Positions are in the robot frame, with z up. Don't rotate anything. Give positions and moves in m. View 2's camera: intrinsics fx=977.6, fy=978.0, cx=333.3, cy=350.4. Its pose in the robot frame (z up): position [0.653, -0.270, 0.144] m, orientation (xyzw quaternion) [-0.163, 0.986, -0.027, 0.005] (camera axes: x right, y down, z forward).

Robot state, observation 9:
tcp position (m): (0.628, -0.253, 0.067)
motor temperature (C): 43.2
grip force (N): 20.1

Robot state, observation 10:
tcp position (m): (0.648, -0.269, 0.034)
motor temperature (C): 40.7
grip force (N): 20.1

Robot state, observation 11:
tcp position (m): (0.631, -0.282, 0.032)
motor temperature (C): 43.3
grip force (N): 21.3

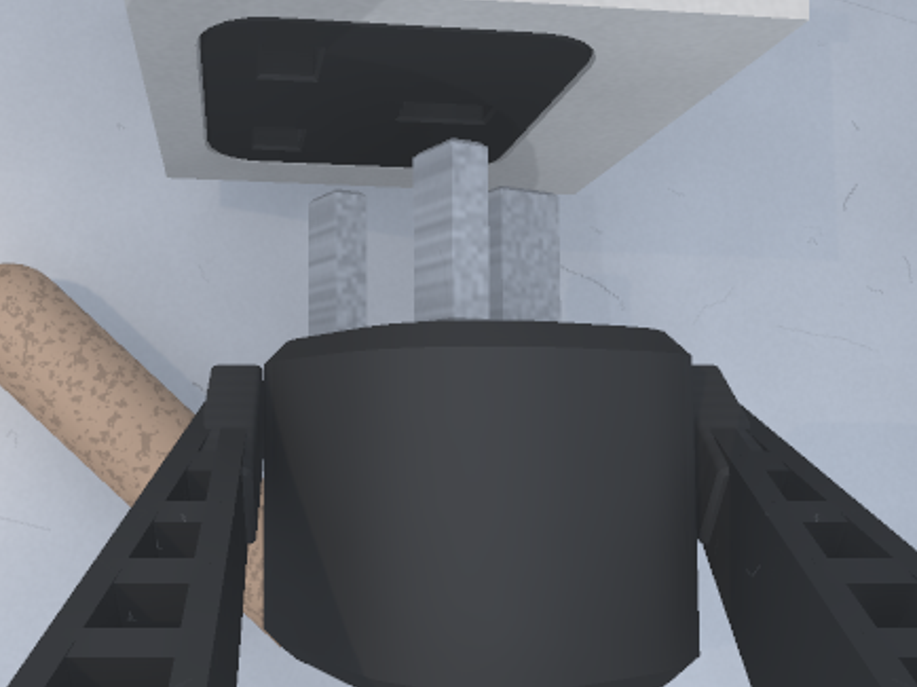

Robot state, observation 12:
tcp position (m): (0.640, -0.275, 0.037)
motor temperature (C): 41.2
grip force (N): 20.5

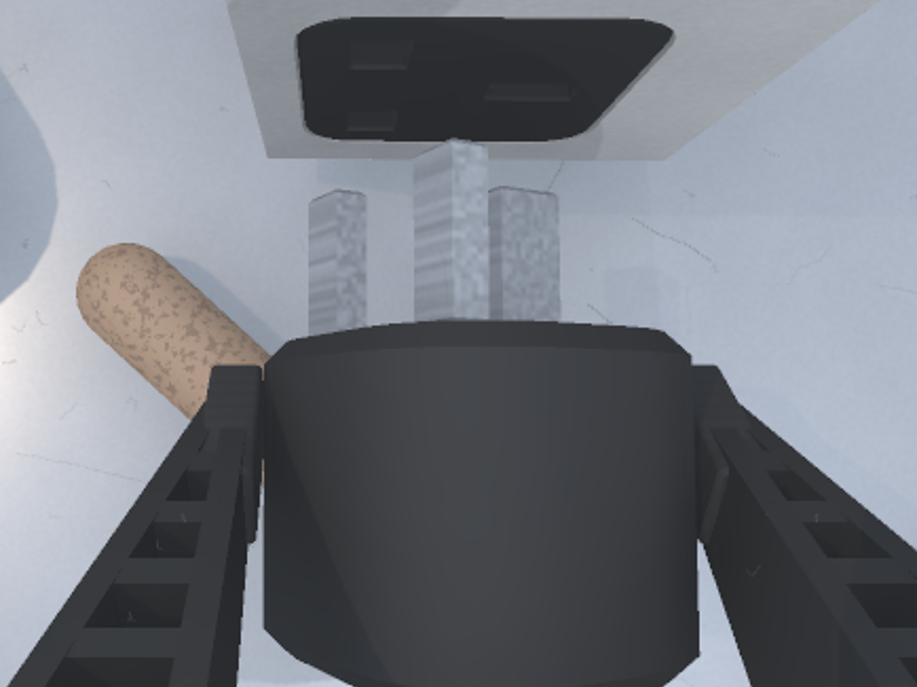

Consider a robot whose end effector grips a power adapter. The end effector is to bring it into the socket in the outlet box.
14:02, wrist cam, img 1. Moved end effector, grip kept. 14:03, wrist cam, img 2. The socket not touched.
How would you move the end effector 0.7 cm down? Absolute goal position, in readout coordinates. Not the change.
(0.640, -0.275, 0.030)
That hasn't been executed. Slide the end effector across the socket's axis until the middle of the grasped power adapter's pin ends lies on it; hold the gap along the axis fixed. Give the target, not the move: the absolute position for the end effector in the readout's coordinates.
(0.640, -0.275, 0.037)
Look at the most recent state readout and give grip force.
20.5 N
